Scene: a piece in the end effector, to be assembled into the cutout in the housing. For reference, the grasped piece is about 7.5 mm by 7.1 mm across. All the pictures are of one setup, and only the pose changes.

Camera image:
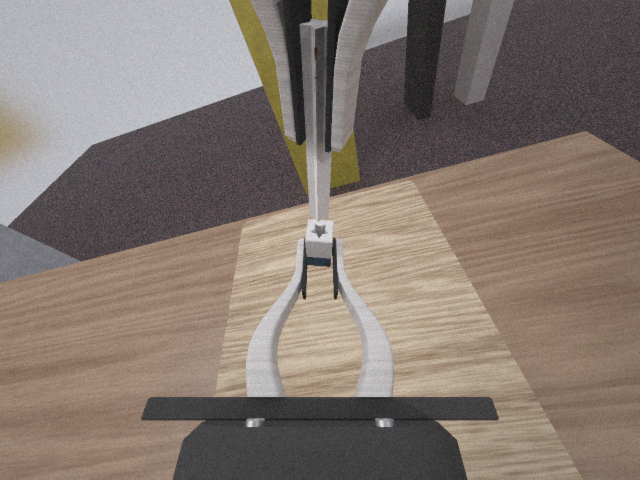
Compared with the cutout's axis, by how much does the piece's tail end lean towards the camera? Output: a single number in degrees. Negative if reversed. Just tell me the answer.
0

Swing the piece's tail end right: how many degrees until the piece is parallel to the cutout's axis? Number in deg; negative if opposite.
0

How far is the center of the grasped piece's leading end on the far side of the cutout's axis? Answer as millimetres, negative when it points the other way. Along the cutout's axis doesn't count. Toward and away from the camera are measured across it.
-1
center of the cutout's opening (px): [319, 230]
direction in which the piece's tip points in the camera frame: [0.00, 0.57, 0.82]

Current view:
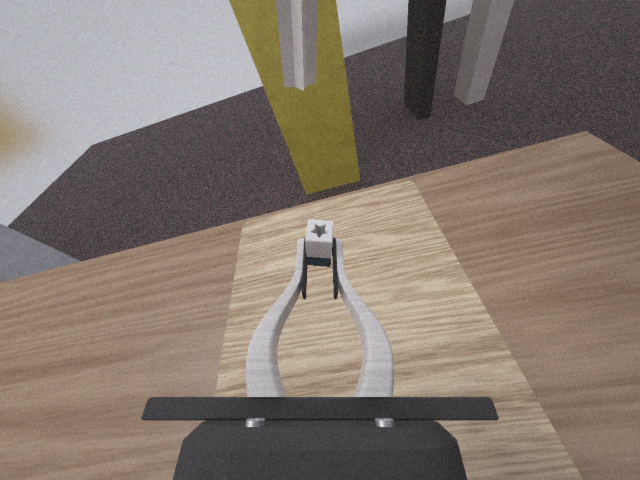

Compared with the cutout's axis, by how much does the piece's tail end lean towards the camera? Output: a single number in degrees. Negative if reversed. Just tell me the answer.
2

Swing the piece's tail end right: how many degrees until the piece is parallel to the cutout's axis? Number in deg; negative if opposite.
-2

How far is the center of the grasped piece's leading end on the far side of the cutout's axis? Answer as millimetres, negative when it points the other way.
-1
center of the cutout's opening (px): [319, 230]
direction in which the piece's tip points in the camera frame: [-0.03, 0.54, 0.84]
